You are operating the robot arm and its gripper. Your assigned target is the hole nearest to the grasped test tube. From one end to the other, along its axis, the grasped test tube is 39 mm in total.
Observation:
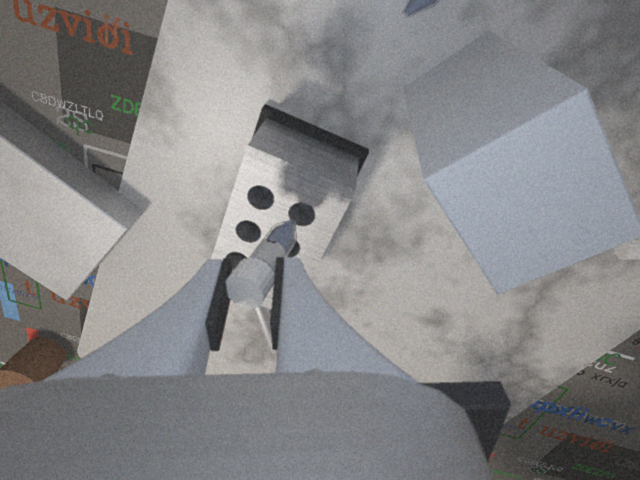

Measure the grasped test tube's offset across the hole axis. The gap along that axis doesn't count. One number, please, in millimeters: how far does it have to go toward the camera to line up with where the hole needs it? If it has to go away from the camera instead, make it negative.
-1.0 mm
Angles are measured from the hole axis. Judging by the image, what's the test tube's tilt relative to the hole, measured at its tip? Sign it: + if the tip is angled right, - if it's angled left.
10°
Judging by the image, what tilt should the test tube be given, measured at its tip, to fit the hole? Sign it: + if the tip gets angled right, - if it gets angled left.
-10°
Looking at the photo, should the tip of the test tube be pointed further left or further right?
It should be pointed further left.
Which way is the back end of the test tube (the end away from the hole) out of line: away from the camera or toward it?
Away from the camera
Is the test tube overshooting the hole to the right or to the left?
left
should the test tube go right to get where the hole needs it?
yes
